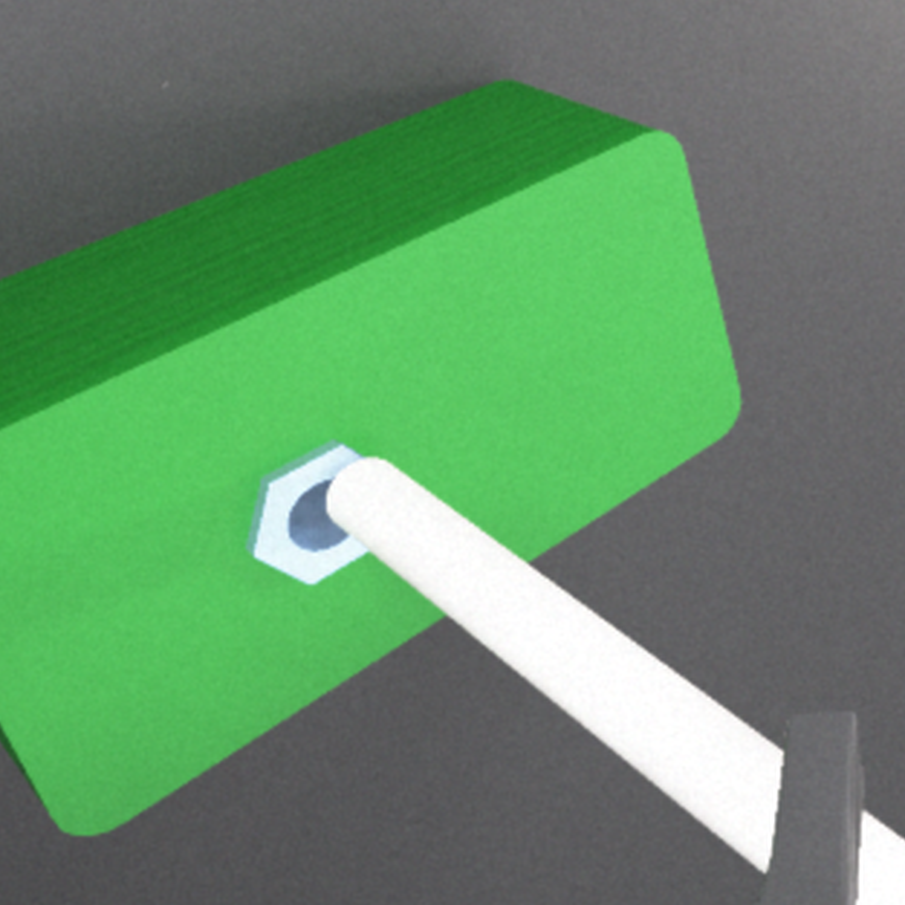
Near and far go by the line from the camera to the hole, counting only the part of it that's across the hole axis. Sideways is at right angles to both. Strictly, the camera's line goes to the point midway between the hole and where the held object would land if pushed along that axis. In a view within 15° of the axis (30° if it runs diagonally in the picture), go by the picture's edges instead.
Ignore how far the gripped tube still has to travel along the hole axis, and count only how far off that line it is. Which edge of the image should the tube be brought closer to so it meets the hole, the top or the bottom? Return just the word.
bottom
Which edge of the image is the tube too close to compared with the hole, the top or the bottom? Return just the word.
top
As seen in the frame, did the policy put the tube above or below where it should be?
Above
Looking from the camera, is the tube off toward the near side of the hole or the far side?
Far side
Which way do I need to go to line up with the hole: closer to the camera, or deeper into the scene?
Closer to the camera.
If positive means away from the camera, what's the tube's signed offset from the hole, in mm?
+1.0 mm
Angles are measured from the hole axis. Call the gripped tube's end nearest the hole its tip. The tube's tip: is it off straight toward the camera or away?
Toward, by 2°.
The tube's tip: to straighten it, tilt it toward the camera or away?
Away, by 2°.
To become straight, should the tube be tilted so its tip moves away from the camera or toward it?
It should be tilted so its tip moves away from the camera.
